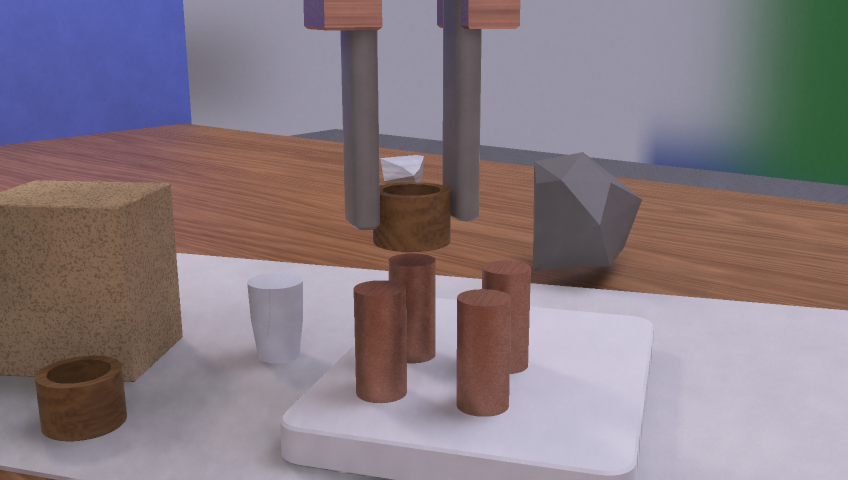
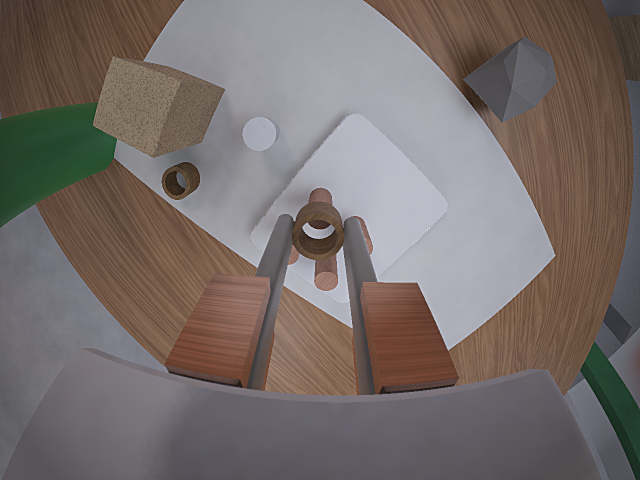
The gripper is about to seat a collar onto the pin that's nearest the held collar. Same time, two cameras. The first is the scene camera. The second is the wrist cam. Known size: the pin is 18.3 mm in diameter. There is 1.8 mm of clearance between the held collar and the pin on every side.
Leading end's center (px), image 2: [318, 223]
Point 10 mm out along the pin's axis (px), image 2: [319, 223]
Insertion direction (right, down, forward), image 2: [0.02, -0.46, 0.89]
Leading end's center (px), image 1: [411, 242]
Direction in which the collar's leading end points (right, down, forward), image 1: [0.00, 0.97, 0.25]
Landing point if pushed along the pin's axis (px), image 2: [318, 218]
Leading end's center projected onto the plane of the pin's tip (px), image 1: [411, 260]
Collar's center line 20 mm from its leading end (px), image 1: [411, 190]
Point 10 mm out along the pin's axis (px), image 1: [411, 234]
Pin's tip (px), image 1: [412, 259]
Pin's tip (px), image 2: [319, 217]

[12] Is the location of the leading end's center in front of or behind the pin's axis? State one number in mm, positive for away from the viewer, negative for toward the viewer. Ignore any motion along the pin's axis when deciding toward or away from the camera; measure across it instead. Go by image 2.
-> 1.3

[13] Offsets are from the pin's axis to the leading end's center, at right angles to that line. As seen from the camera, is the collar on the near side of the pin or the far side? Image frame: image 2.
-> far
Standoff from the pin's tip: 7.5 mm
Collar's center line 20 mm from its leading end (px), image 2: [318, 237]
